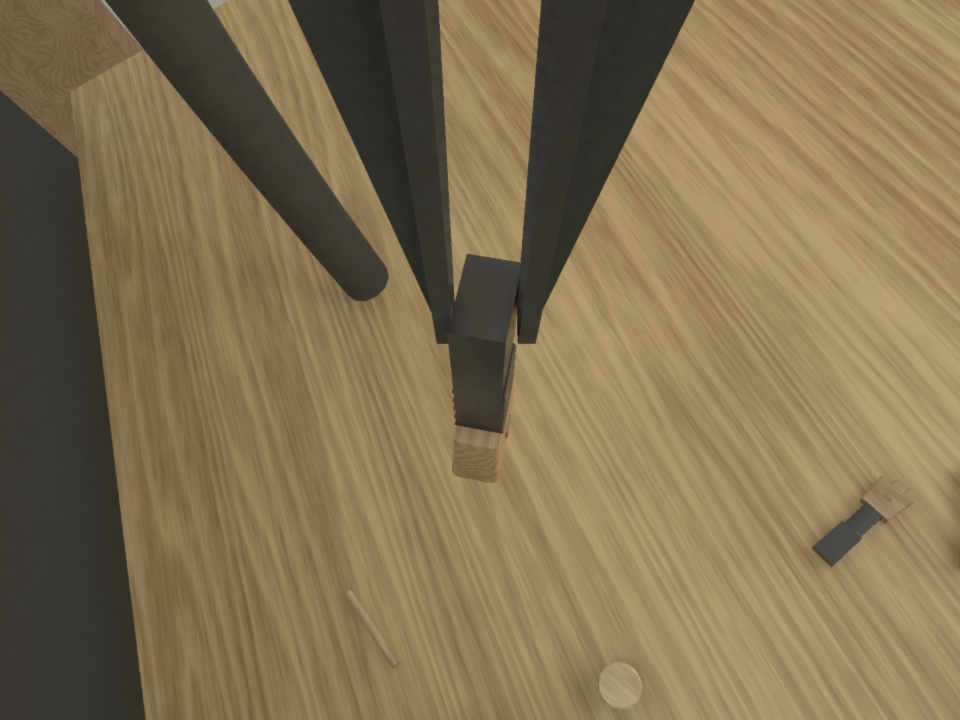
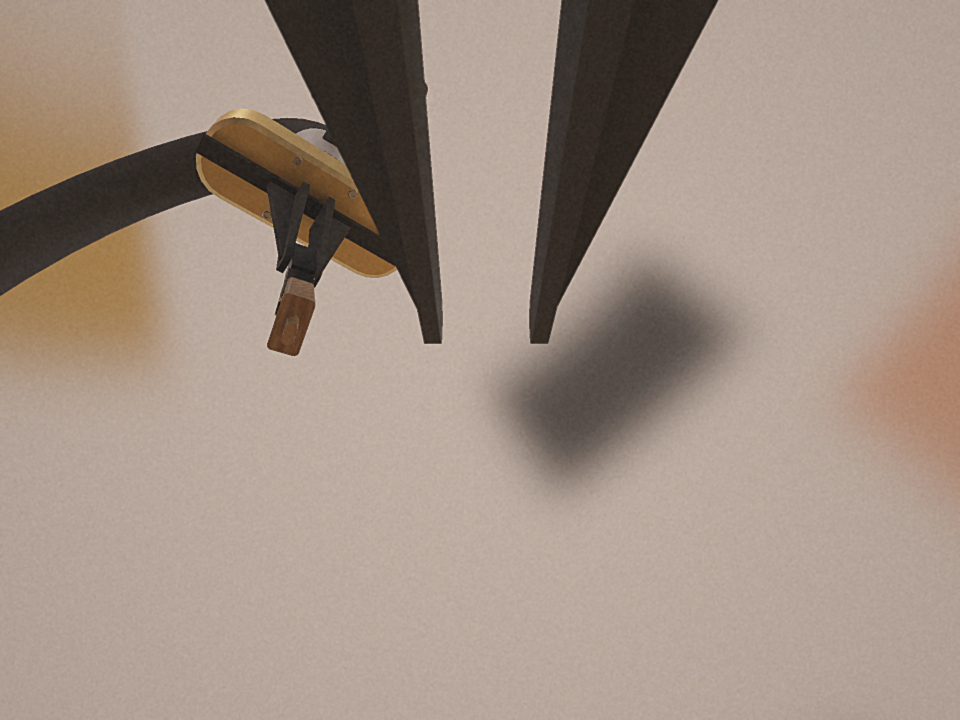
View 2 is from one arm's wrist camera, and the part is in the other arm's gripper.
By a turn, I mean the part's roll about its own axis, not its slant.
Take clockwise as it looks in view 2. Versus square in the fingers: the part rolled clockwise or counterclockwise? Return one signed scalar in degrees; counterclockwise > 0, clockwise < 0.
+11
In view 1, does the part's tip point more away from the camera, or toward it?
away
